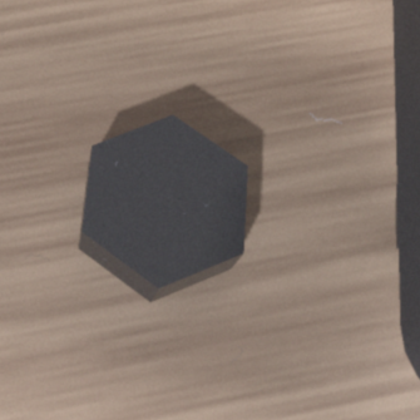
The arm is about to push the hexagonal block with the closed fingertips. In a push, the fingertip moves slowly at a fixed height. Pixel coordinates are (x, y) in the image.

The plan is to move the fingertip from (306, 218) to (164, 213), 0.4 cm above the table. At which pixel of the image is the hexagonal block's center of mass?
(161, 207)

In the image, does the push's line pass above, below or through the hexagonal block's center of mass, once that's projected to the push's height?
Through it

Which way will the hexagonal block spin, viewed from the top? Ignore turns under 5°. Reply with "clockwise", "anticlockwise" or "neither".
neither
